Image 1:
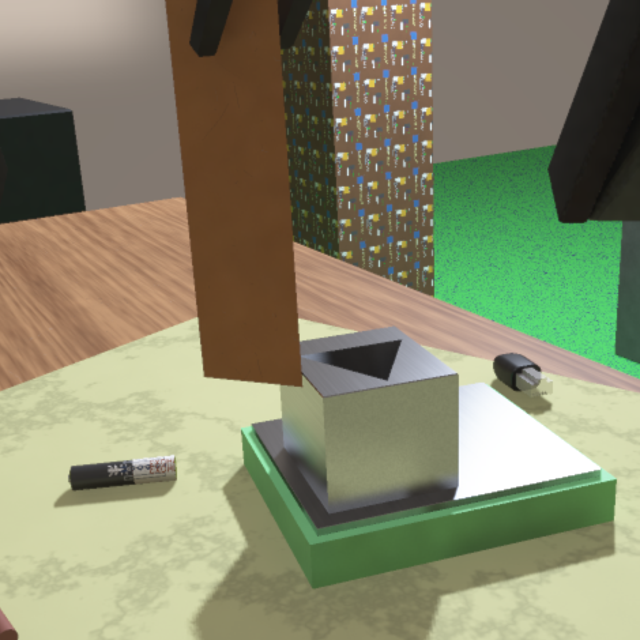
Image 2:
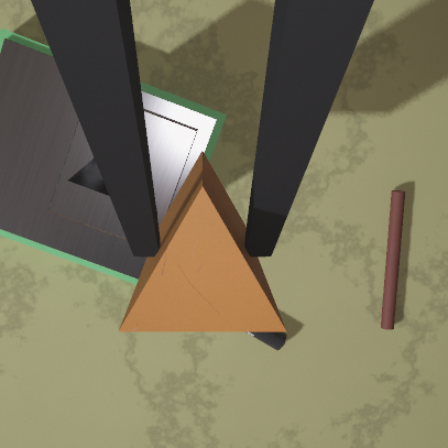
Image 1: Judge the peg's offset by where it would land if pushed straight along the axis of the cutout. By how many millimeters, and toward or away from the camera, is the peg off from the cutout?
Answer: 11.4 mm toward the camera.
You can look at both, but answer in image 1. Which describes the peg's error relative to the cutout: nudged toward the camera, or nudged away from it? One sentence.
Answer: It's nudged toward the camera.
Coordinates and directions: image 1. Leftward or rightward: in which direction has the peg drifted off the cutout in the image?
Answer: Leftward
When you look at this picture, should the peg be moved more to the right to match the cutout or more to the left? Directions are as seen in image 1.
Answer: right
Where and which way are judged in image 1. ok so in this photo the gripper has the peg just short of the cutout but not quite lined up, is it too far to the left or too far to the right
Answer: too far to the left
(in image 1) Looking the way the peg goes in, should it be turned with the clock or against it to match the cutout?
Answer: With it
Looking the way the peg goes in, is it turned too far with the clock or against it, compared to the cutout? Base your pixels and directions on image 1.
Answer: Against it
